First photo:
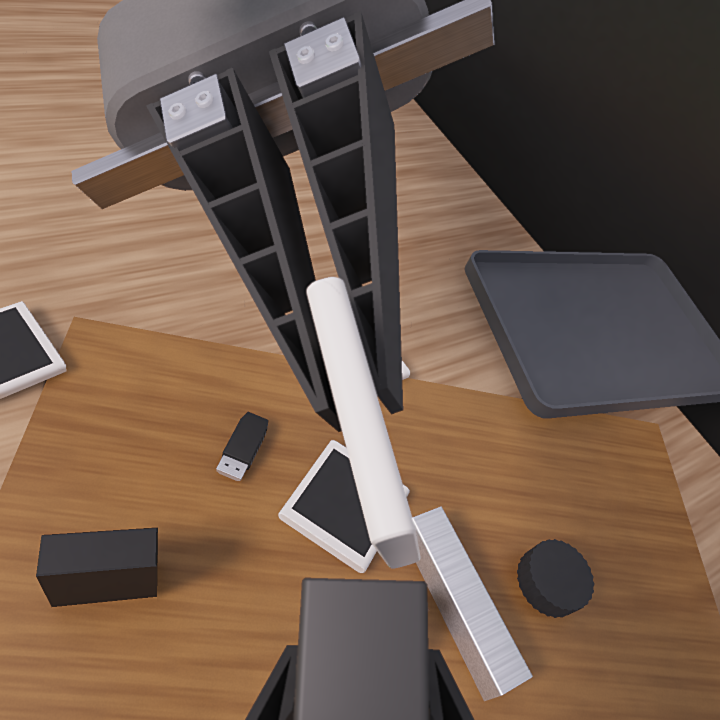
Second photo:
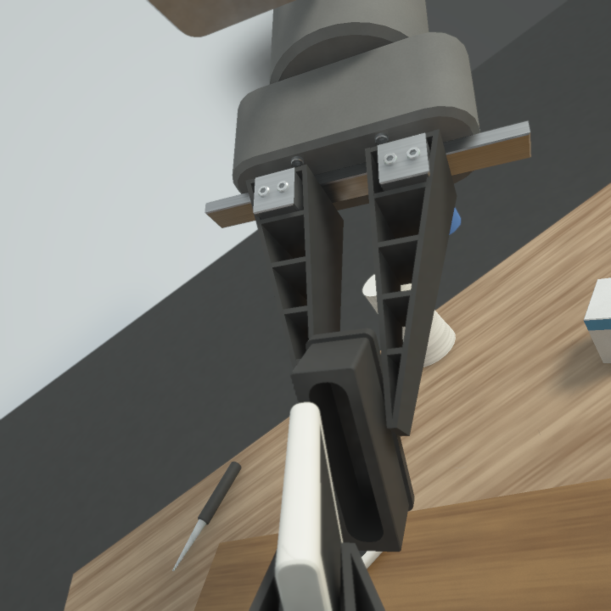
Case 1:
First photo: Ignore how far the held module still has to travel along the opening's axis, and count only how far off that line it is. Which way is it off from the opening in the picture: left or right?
Right
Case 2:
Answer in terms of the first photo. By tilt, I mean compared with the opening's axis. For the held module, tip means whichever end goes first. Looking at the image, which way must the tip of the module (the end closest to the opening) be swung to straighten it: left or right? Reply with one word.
left
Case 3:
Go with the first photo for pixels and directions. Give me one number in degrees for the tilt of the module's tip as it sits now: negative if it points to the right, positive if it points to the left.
-16°
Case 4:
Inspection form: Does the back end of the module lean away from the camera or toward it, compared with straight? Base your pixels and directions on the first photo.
The back end leans 3° away from the camera.
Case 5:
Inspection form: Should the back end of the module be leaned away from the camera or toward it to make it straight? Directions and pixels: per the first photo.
The back end should be leaned 3° toward the camera.
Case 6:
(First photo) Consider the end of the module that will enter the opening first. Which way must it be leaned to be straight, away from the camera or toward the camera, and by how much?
Away from the camera, 3°
